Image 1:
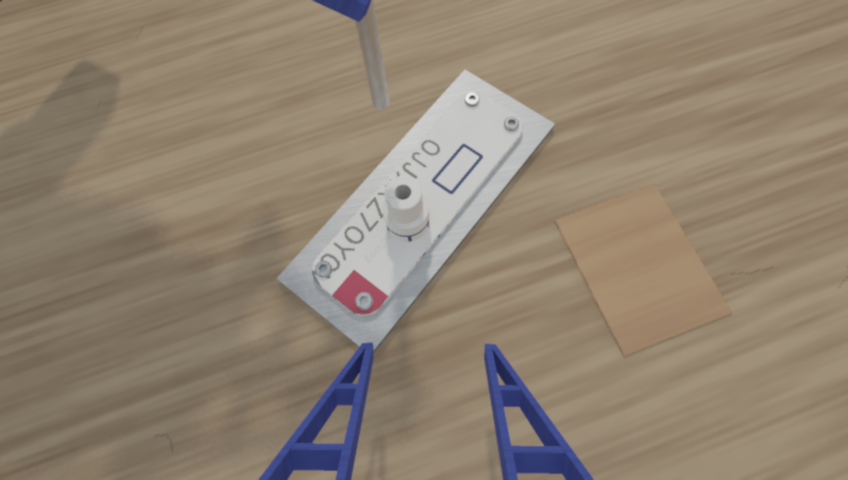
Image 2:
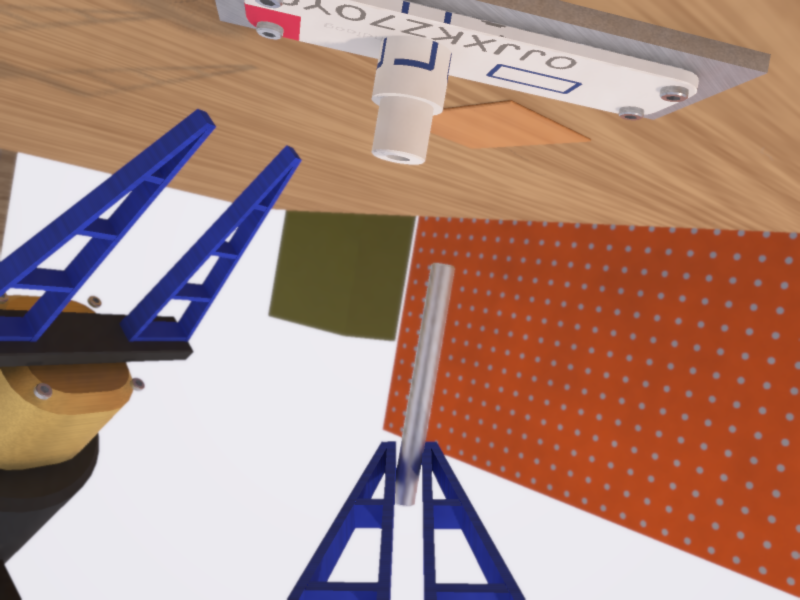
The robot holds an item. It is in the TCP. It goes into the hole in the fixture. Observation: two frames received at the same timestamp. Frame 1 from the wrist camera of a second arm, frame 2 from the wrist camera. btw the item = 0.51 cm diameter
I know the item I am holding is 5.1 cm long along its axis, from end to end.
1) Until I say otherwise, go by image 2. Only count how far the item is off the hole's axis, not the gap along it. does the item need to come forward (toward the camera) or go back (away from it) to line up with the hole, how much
back, 13 mm
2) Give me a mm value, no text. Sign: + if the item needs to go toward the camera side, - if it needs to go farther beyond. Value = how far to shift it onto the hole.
-13
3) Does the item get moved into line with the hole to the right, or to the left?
left
